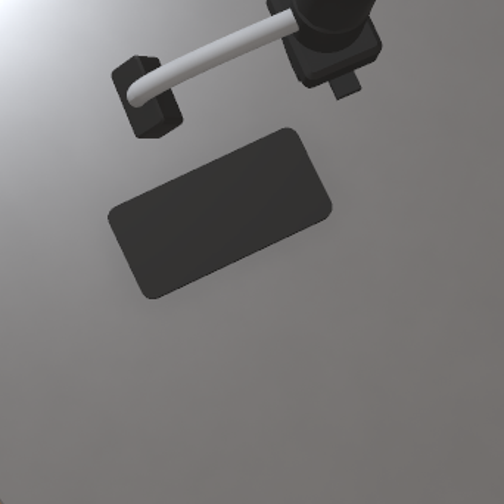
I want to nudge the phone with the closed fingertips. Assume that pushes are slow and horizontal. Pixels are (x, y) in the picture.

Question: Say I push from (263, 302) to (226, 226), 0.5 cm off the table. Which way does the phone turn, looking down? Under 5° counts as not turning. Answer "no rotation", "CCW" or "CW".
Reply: no rotation

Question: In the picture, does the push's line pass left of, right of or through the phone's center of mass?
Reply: Through it

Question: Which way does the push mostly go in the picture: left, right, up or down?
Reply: up
